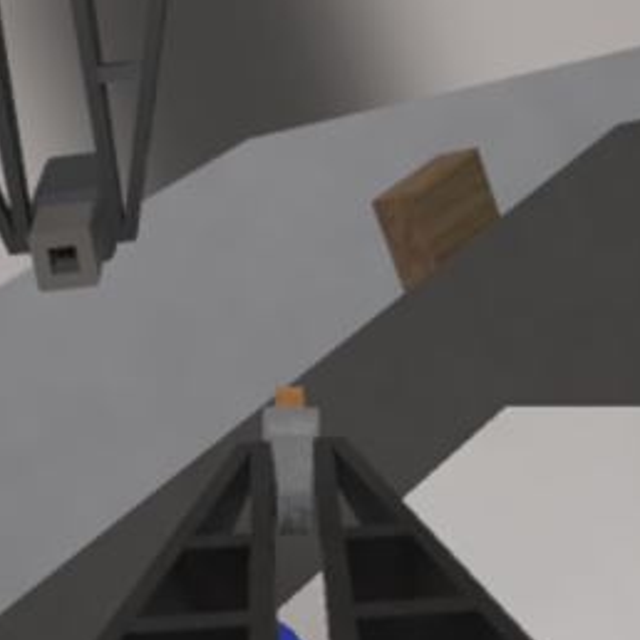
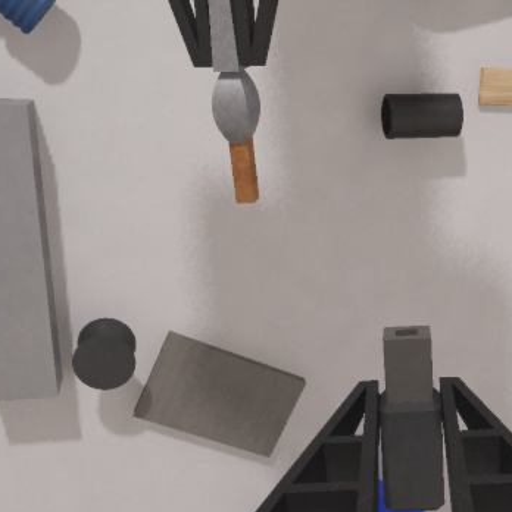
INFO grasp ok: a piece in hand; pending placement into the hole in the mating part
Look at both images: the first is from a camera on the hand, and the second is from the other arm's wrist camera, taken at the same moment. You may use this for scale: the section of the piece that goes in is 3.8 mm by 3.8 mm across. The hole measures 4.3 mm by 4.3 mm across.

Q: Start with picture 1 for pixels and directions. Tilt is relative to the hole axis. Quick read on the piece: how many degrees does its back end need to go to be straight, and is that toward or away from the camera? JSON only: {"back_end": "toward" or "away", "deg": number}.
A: {"back_end": "away", "deg": 9}
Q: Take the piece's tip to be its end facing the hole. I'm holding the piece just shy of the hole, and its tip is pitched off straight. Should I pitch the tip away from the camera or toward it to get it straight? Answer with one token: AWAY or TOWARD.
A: TOWARD
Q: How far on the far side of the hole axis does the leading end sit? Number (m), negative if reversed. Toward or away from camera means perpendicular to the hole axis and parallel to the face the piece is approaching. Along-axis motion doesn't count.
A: +0.0078
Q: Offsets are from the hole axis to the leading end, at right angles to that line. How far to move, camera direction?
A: 7.8 mm toward the camera.
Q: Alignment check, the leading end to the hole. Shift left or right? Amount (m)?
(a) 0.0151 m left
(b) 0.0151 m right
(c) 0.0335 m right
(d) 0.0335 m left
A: d
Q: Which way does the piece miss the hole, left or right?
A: right
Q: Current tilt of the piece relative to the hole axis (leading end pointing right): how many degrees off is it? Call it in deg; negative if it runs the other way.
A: +3
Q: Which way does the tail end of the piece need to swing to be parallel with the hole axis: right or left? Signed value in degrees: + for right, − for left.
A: +3
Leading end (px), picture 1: [288, 399]
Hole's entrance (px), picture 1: [63, 260]
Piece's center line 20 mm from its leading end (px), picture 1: [290, 447]
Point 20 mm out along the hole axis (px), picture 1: [49, 312]
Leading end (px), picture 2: [248, 200]
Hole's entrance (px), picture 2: [406, 332]
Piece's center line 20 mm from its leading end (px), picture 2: [235, 99]
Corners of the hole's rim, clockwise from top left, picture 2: [395, 330], [417, 329], [418, 335], [395, 336]
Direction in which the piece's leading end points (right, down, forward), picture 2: [0.03, 0.89, 0.45]
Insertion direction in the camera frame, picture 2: [0.04, 0.95, 0.30]
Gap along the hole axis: 0.0252 m
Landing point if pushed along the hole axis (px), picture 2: [260, 319]
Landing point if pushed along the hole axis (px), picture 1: [281, 327]
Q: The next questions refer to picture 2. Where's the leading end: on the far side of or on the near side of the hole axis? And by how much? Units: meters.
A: 0.0178 m to the far side
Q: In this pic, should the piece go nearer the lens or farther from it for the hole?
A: Nearer
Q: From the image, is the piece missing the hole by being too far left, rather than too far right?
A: Yes
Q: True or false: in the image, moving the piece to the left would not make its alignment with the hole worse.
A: False
